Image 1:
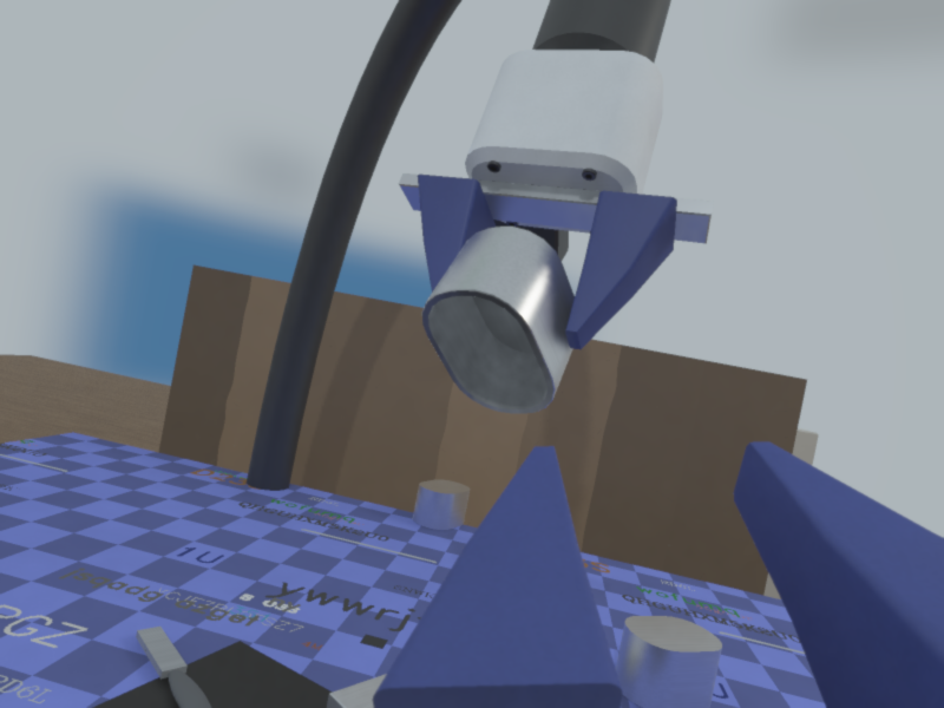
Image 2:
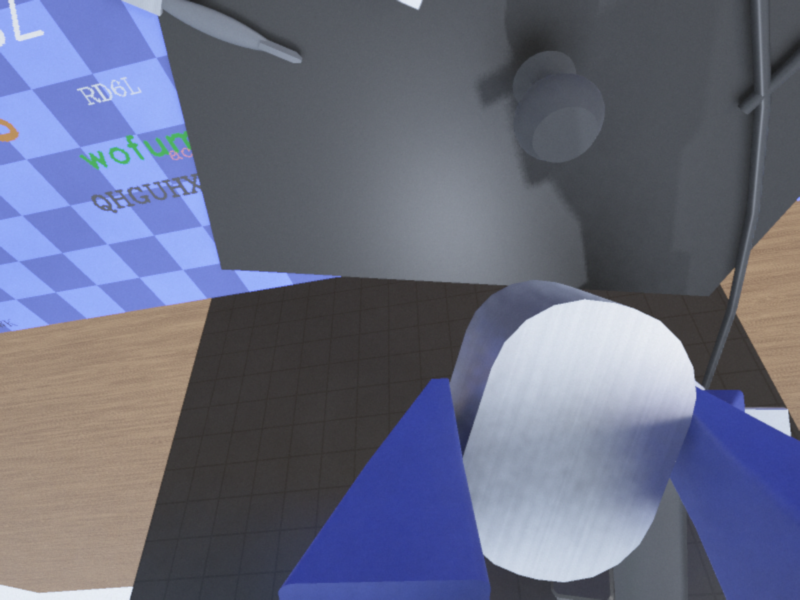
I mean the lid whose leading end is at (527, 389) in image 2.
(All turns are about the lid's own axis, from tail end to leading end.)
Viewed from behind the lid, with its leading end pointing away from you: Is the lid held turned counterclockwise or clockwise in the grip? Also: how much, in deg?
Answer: Clockwise, 17 deg

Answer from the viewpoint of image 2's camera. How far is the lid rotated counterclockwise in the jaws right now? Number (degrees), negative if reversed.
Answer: -17

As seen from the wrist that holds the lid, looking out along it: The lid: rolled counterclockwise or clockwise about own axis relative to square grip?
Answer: Clockwise
